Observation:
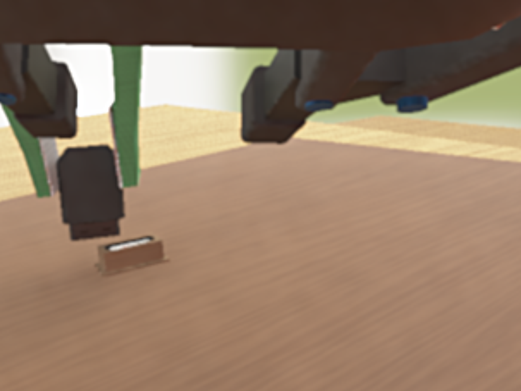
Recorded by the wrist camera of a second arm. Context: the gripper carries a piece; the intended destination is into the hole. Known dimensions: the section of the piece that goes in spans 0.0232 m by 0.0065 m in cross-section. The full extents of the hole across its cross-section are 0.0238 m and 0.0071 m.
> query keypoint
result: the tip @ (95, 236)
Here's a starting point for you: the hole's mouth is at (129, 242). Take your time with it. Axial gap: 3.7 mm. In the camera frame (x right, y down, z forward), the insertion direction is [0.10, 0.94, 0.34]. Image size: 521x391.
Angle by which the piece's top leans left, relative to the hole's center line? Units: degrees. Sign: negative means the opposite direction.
-3
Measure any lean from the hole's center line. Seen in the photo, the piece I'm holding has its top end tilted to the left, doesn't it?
No
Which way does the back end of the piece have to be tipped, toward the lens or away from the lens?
Toward the lens
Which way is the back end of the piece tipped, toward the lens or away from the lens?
Away from the lens
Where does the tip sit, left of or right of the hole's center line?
Left
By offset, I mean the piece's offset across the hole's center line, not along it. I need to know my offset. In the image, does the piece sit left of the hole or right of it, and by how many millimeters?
Left of it, 15.2 mm
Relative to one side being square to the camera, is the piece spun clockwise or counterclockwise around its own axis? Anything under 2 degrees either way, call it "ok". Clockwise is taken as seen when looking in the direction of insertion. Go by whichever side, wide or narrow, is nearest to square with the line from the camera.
Counterclockwise
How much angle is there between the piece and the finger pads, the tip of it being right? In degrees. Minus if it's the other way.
-4
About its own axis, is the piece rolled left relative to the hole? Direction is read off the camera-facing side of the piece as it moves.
Yes
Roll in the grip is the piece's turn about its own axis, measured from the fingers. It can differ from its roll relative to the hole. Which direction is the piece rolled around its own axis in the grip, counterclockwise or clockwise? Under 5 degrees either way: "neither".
Counterclockwise
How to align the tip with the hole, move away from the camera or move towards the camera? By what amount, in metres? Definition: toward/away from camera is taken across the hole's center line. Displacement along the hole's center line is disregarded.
Hard to tell from this view: probably between 0.0070 m towards and 0.0030 m away. A closer look or another angle would help.
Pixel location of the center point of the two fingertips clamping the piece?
(90, 184)
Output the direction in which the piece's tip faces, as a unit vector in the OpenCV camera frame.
[0.06, 0.96, 0.28]
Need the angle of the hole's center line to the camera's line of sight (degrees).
70
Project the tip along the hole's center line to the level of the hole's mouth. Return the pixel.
(96, 244)
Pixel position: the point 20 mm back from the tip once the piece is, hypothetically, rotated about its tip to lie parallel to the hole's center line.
(89, 195)
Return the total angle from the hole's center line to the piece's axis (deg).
4
